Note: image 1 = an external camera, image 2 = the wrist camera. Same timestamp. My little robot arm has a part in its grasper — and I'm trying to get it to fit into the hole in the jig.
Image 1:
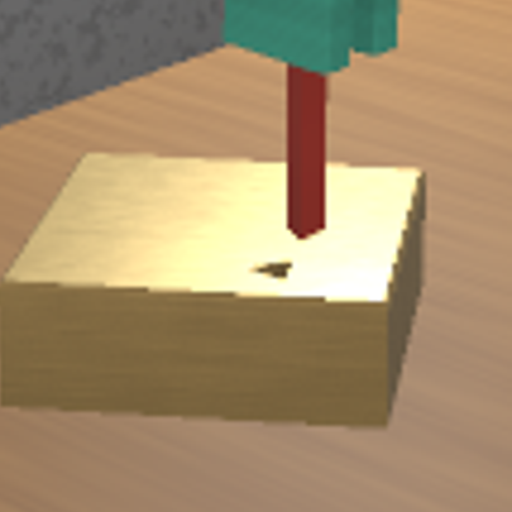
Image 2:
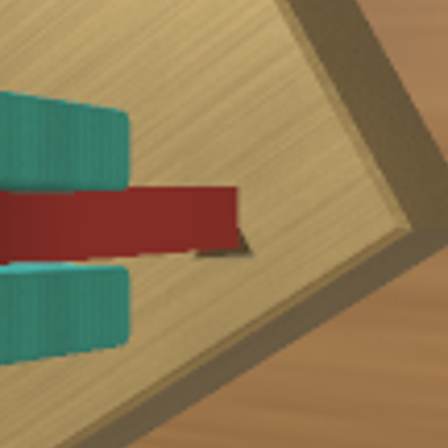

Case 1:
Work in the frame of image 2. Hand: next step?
Twist the part 30.3° counterclockwise, as seen from its rear end. Shift the part 3 mm toward the bottom of the picture and 5 mm to the far side. Then slide it straight in.
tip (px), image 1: (304, 232)
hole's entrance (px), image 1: (274, 269)
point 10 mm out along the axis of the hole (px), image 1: (274, 223)
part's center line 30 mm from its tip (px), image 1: (305, 91)
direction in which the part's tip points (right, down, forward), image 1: [-0.03, 0.95, 0.30]
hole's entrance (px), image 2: (223, 239)
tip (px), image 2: (222, 217)
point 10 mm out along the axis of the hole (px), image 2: (182, 242)
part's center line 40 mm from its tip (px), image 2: (7, 225)
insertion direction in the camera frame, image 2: [0.34, -0.03, 0.94]
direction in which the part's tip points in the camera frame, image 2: [0.33, -0.03, 0.94]
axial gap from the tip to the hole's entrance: 8 mm
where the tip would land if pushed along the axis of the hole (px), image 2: (256, 216)
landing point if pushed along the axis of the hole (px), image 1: (304, 271)
